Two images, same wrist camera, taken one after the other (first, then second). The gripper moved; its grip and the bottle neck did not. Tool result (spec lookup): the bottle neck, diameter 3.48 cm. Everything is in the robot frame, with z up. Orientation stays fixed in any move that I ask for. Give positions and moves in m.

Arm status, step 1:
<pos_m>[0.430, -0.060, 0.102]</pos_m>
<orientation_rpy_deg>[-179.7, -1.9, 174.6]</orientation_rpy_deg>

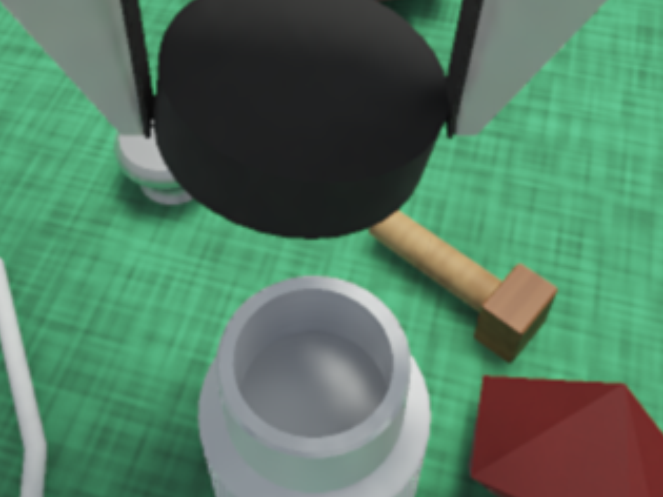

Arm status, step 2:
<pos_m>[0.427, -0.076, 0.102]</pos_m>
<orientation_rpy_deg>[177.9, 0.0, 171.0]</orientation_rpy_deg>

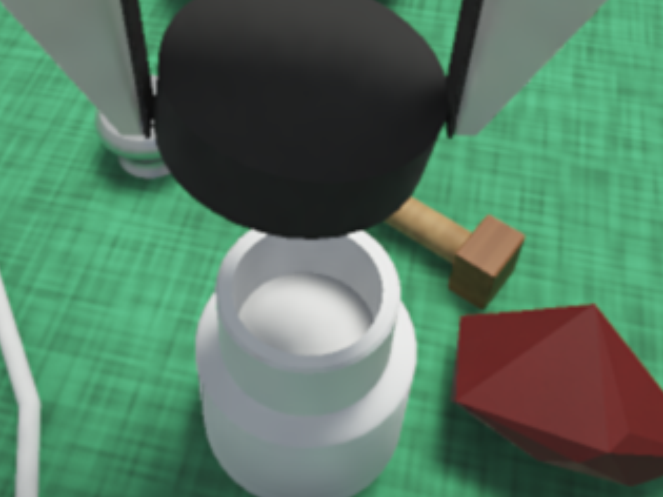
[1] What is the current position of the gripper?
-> [0.427, -0.076, 0.102]
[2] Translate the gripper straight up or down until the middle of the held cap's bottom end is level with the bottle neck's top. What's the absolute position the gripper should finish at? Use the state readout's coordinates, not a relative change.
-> [0.427, -0.076, 0.055]
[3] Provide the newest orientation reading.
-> [177.9, 0.0, 171.0]
